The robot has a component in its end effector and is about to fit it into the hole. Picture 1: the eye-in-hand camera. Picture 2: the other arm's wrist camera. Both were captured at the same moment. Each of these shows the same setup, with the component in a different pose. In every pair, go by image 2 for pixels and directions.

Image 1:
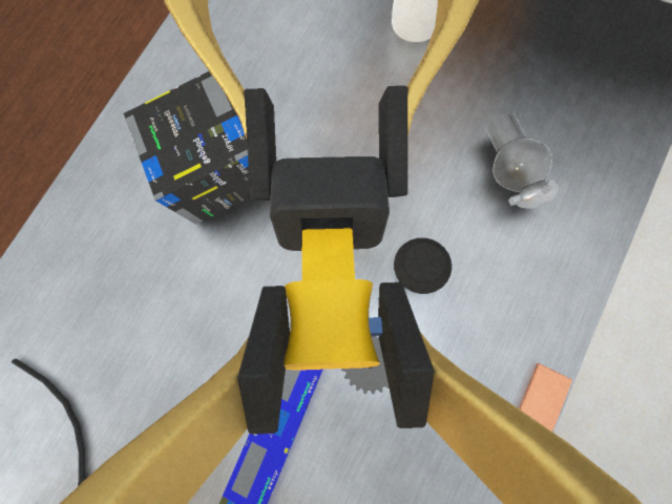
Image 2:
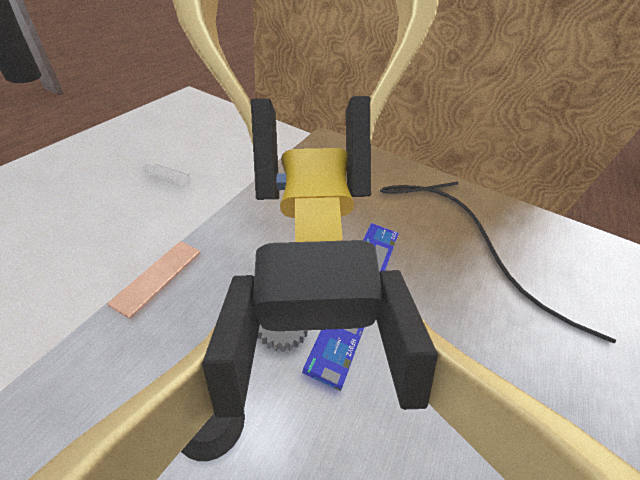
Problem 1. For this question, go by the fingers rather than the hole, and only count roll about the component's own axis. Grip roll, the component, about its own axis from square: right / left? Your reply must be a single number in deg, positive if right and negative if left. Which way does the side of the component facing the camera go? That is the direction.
0.0
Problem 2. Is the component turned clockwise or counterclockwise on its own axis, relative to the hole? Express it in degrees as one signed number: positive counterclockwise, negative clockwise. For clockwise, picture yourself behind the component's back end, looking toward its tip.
0.0
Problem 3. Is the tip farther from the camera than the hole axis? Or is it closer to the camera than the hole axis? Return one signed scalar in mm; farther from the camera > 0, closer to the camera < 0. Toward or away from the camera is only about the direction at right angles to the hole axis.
0.0

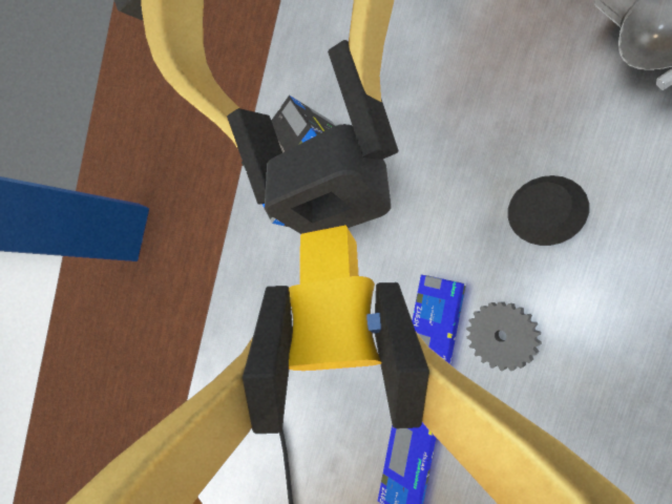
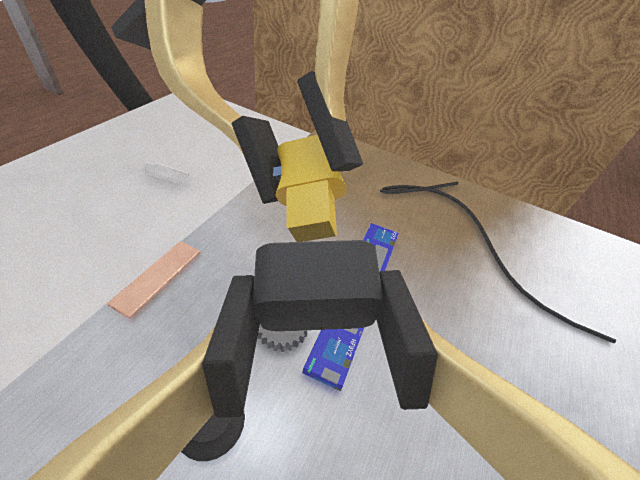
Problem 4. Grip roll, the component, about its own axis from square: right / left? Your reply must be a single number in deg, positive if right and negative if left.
18.9
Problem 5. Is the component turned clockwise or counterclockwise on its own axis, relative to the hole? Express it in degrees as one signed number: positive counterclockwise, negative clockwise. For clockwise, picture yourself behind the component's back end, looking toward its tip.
-14.6
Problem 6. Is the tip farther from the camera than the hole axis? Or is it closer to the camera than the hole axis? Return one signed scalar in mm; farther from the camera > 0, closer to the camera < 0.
1.2

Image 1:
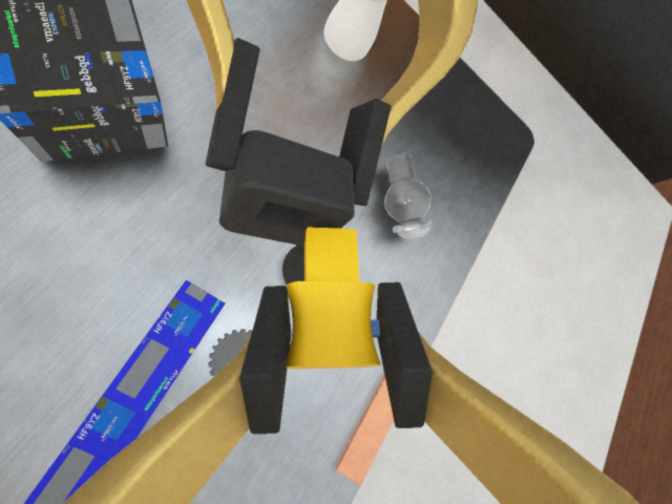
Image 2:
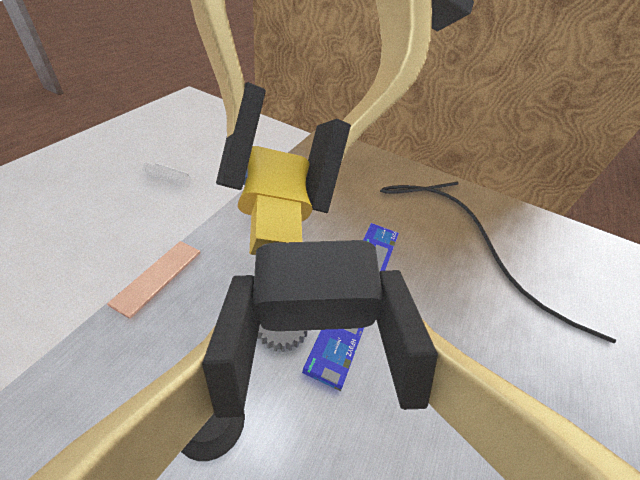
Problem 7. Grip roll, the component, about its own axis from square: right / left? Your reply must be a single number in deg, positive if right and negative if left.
-7.4
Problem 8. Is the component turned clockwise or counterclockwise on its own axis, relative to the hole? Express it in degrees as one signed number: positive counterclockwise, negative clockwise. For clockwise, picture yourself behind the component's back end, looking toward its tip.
20.4
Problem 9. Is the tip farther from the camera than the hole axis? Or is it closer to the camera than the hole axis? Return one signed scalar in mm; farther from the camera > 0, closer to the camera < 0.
-0.1

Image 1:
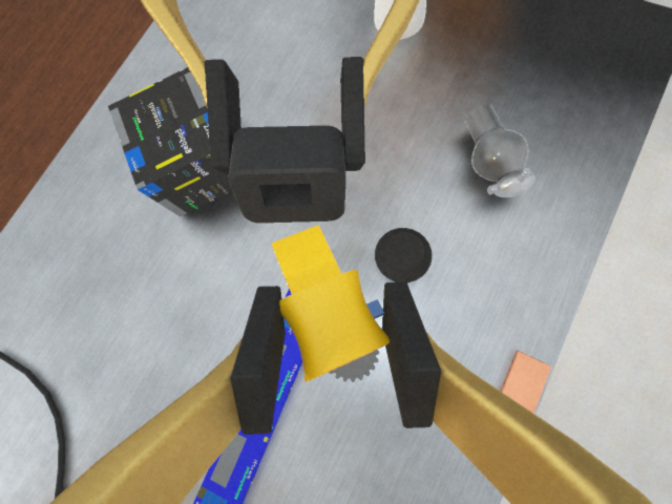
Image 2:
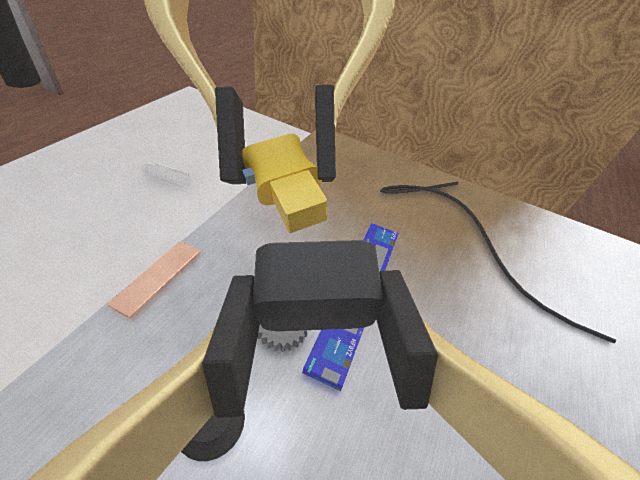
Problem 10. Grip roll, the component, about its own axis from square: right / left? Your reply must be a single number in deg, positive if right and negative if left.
-1.3
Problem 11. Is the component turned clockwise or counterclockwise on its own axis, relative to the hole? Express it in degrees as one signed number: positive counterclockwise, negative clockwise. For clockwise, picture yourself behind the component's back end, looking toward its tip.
0.0
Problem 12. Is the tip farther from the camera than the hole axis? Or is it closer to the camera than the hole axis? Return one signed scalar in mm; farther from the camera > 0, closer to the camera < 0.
0.7

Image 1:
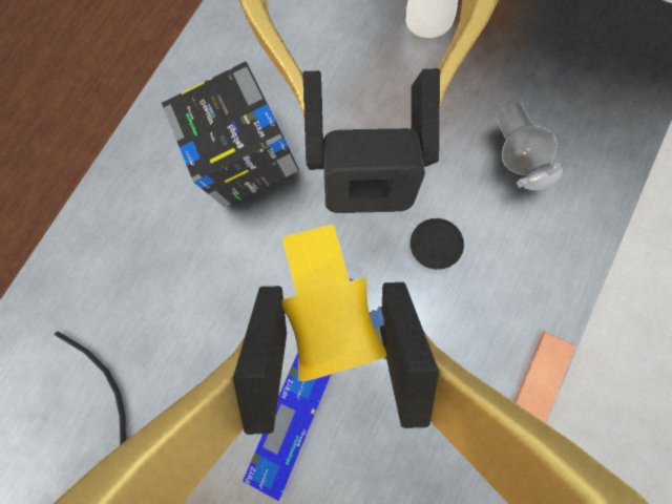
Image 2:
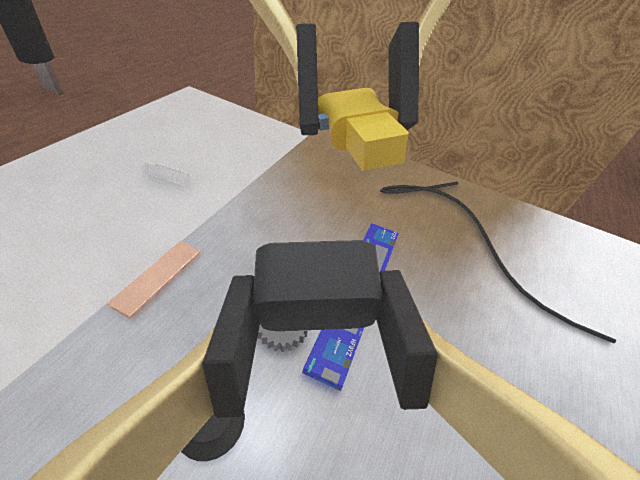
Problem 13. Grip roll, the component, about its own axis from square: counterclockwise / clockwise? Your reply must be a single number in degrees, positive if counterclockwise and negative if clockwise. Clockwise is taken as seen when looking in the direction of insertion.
-2.0
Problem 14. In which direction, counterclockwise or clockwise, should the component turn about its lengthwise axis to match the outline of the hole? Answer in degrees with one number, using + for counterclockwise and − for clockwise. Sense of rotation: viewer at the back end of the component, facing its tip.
0.0
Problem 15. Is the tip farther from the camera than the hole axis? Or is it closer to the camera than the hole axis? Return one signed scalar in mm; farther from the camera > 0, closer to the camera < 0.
-15.3
